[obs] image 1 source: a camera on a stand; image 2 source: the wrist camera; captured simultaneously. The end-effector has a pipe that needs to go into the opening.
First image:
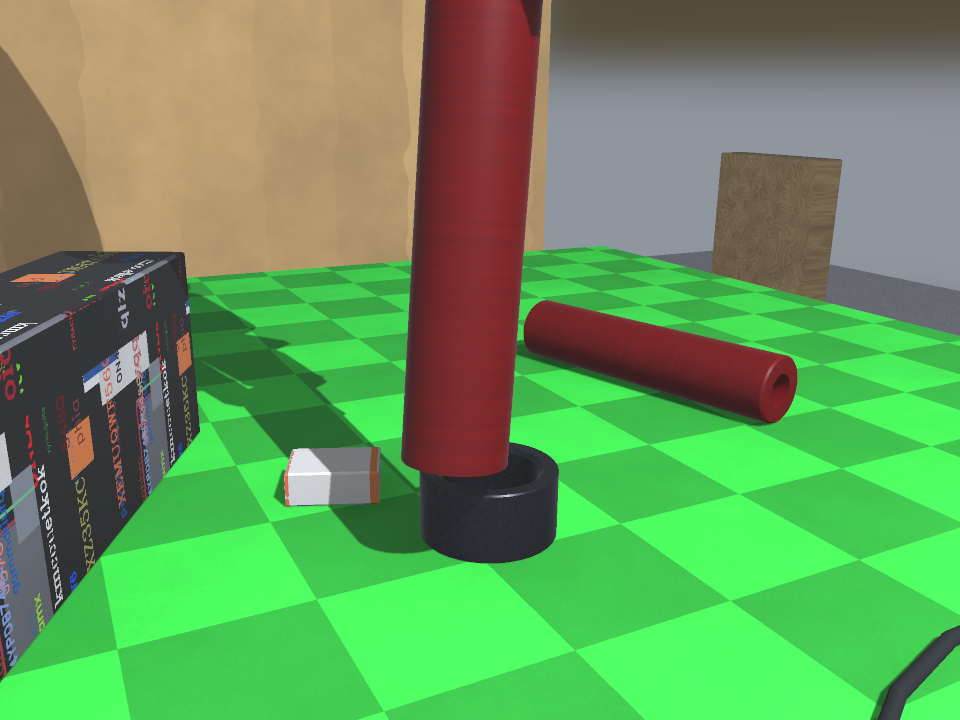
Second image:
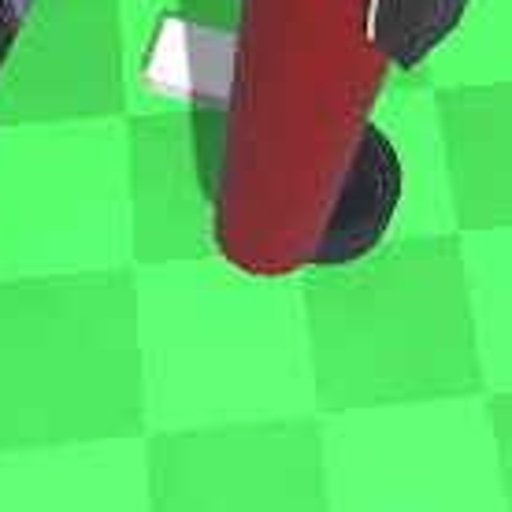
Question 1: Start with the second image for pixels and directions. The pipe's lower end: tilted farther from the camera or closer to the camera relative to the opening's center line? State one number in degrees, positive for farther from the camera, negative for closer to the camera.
-5
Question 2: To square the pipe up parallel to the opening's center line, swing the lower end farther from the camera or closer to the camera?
farther
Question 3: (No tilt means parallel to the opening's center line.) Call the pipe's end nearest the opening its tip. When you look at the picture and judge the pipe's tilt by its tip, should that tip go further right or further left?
The tip should go further right.
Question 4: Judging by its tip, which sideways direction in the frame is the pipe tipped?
Left
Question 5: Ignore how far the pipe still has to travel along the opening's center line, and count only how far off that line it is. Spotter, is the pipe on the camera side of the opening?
Yes
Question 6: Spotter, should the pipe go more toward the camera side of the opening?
No
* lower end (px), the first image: (454, 460)
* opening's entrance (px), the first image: (489, 465)
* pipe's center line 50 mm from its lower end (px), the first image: (467, 252)
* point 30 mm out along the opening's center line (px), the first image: (490, 358)
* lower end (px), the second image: (267, 226)
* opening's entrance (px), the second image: (329, 175)
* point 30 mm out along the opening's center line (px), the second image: (338, 129)
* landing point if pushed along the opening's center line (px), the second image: (267, 239)
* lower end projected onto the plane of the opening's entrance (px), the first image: (454, 501)
